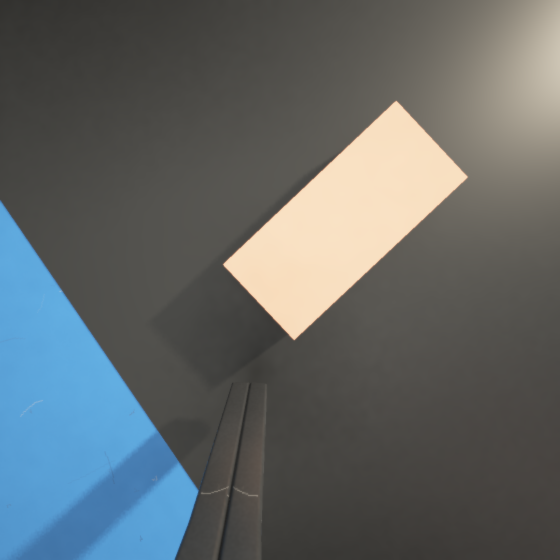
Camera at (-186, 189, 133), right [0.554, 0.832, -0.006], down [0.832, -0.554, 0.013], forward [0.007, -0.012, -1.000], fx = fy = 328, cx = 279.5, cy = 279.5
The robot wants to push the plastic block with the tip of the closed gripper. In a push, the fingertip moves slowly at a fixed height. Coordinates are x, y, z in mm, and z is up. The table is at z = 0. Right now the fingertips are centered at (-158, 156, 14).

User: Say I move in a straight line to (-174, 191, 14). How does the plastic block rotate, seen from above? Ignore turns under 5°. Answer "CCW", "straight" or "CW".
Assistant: straight

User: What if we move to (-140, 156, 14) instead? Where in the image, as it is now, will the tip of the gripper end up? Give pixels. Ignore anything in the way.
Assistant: (276, 430)
